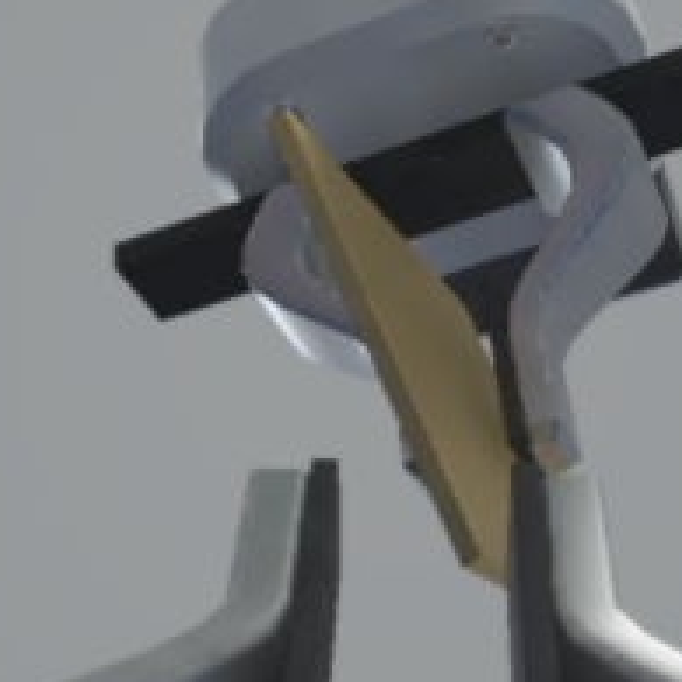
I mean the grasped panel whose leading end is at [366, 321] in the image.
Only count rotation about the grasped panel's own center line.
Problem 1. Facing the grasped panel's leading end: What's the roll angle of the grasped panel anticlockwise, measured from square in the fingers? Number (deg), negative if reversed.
+11
